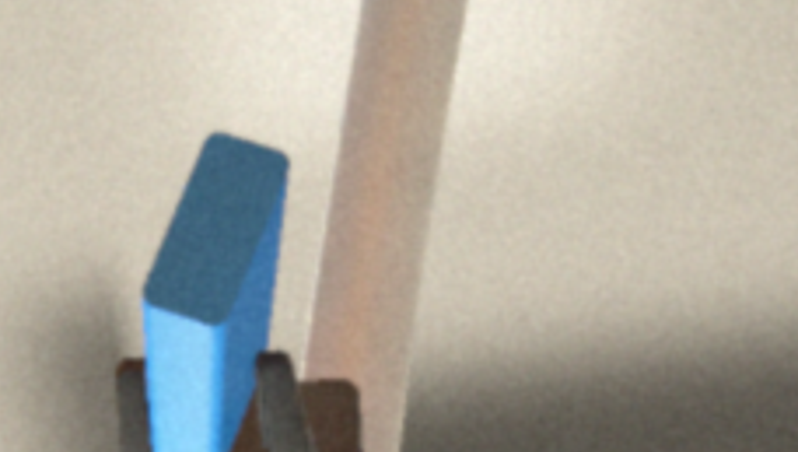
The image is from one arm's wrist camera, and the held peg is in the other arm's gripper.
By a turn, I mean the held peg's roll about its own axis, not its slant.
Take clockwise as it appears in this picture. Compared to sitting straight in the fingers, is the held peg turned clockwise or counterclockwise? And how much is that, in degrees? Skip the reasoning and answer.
Clockwise, 20 degrees
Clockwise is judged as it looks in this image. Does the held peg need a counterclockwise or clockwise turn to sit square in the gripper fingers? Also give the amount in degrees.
Counterclockwise, 20 degrees
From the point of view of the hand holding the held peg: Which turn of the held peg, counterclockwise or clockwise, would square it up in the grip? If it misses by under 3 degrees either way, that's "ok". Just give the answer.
Clockwise
